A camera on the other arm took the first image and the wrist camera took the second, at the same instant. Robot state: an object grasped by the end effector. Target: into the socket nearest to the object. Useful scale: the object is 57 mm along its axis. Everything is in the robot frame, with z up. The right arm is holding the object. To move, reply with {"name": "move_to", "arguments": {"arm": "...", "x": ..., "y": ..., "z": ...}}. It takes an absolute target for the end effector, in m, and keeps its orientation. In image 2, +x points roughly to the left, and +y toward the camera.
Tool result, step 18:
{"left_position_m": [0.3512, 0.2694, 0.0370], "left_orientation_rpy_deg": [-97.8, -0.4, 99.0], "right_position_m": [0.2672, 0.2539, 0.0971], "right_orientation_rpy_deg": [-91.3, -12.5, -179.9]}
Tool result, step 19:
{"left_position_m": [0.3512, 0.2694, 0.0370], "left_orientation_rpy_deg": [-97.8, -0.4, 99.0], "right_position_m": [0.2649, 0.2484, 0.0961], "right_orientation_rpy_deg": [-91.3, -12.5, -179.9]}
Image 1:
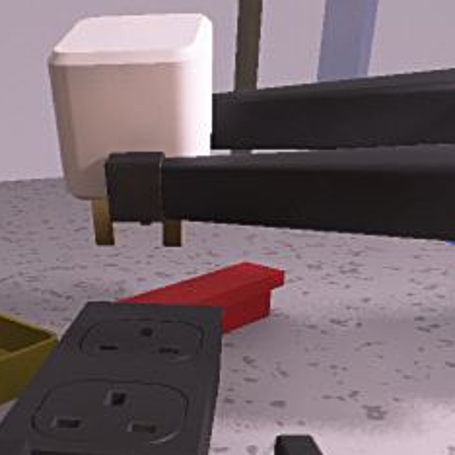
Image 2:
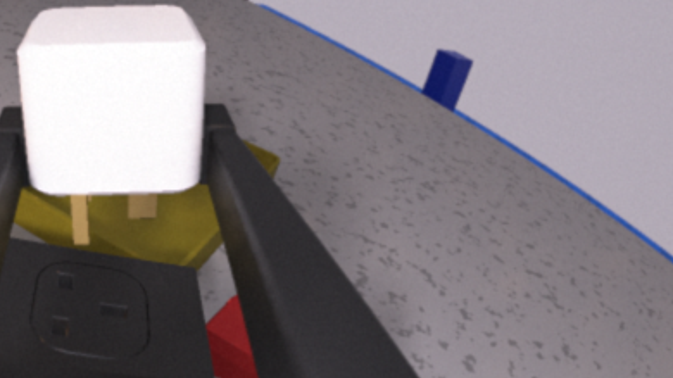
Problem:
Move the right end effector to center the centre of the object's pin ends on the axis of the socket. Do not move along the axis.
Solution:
{"name": "move_to", "arguments": {"arm": "right", "x": 0.2651, "y": 0.2473, "z": 0.0961}}
